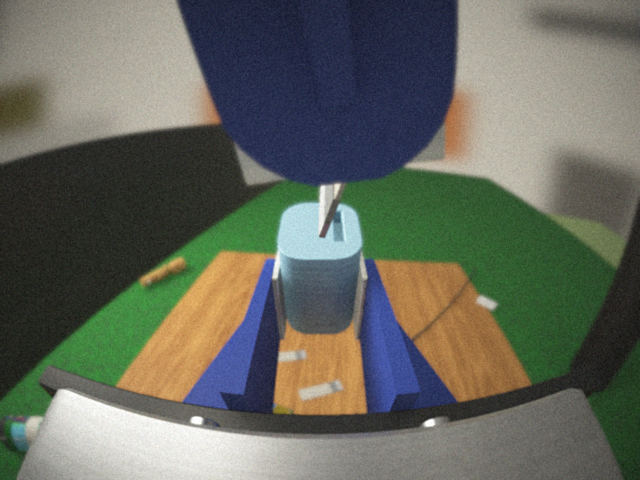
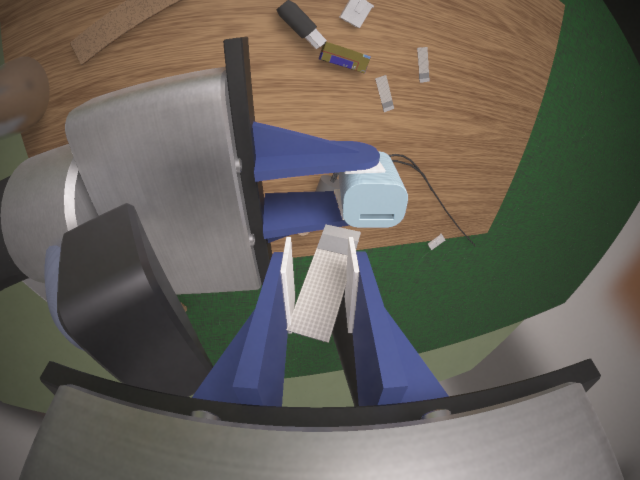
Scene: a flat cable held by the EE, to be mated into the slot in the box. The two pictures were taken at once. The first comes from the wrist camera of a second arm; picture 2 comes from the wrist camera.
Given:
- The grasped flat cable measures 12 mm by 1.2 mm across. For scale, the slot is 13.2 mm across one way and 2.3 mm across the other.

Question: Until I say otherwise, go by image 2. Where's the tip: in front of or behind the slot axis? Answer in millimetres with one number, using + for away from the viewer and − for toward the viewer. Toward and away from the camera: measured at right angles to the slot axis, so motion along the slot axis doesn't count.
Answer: -7.3
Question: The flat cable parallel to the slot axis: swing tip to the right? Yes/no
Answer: no
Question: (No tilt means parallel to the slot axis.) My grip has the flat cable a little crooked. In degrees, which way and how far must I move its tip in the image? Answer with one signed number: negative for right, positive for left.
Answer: 20°
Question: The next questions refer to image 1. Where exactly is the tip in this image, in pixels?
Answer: x=322, y=211
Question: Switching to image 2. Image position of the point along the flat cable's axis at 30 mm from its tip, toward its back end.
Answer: x=316, y=310
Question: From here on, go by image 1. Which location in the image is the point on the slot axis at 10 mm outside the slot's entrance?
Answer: x=340, y=189
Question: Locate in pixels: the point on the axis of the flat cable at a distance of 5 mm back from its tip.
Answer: x=329, y=193
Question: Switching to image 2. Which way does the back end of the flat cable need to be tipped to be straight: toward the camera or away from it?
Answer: The back end needs to be tipped toward the camera.
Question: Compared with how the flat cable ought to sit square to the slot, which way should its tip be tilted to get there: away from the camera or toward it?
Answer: Away from the camera
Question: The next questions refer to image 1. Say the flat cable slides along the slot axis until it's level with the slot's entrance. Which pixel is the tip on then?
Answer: x=322, y=262
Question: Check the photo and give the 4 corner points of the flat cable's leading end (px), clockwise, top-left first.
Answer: x=320, y=188, x=326, y=189, x=324, y=238, x=318, y=237
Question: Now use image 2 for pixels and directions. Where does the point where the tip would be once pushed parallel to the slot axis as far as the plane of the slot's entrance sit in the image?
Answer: x=340, y=207
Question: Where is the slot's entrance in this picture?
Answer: x=377, y=217
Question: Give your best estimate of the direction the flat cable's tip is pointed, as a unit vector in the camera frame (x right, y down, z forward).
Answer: [0.29, -0.78, 0.56]
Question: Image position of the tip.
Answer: x=342, y=229
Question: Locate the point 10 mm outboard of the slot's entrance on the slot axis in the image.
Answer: x=381, y=233
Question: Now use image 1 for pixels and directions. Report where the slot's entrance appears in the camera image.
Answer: x=338, y=224
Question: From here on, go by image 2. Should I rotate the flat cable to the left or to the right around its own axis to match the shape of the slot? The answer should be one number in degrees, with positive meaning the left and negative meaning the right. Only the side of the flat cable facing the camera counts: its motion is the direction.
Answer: 0
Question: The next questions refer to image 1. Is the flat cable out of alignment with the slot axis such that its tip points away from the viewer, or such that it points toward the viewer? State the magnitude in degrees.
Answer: away, 17 degrees
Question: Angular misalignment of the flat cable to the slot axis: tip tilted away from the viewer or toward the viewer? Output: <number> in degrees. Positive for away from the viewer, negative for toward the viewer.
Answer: 17
